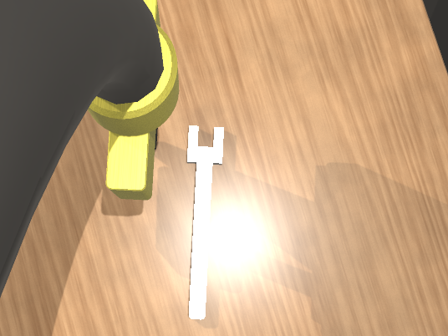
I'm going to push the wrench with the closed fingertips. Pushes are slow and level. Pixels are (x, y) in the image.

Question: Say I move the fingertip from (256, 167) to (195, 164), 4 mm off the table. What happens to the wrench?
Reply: It slides, and turns counterclockwise by about 15° (seen from above).
